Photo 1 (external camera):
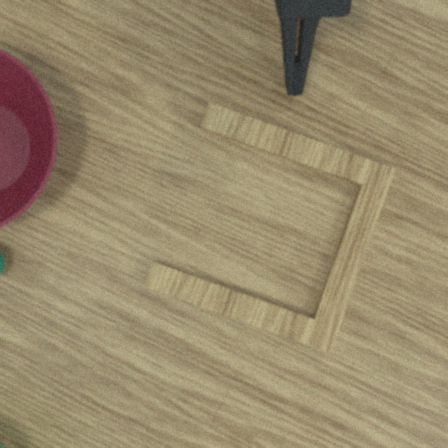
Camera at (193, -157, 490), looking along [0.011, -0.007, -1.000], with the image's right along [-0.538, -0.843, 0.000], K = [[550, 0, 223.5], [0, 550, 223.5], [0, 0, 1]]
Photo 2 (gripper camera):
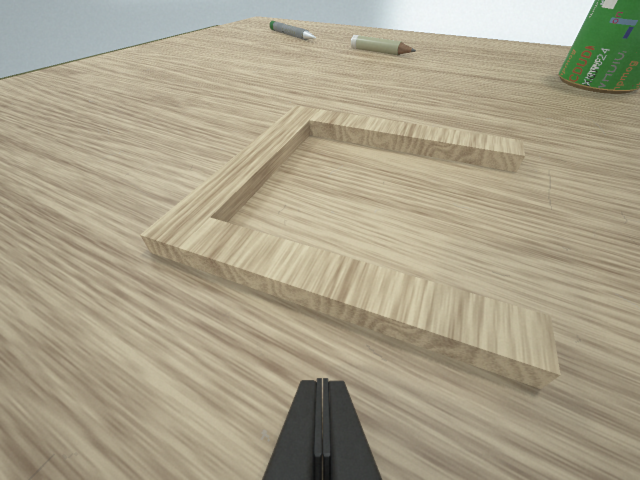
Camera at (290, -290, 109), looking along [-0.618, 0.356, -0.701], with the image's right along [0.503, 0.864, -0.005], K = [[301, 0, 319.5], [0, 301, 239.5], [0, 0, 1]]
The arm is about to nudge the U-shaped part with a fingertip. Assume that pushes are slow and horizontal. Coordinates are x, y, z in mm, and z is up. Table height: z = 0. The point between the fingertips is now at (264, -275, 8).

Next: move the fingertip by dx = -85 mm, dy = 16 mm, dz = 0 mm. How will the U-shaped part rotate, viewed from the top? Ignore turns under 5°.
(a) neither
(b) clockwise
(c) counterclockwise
b

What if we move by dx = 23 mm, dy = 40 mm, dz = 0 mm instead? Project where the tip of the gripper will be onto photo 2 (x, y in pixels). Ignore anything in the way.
(473, 405)

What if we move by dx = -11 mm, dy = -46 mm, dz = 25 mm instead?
(112, 437)
